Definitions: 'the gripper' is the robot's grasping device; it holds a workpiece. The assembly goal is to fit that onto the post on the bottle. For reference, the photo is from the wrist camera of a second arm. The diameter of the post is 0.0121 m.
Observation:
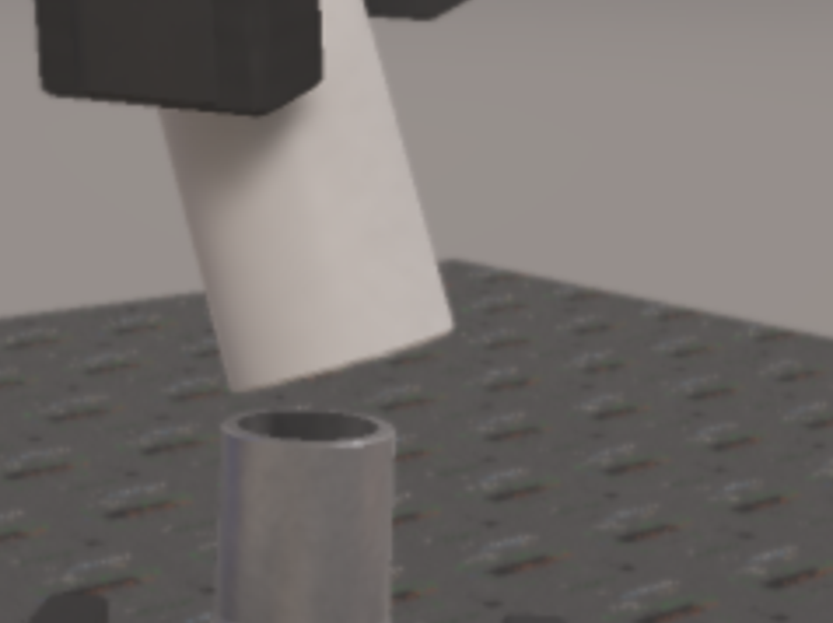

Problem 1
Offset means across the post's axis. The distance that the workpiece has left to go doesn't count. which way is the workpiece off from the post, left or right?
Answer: right
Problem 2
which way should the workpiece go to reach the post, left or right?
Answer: left
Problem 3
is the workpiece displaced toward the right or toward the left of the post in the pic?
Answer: toward the right
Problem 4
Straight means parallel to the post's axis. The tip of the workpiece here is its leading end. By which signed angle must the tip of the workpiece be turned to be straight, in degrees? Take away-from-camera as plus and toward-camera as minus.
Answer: +7.2°
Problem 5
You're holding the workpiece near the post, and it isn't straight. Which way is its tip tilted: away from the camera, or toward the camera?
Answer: toward
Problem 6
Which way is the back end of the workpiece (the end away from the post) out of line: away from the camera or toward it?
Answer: Away from the camera
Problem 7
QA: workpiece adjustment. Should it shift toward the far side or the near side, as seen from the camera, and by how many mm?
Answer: Far side, 2 mm
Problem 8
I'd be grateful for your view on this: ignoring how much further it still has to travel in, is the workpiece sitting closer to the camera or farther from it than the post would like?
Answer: closer
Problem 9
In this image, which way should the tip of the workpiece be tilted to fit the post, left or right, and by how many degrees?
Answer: Left, 17.4 degrees
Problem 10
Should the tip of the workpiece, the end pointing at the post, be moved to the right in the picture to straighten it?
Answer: No
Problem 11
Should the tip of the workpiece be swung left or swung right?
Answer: It should be swung left.
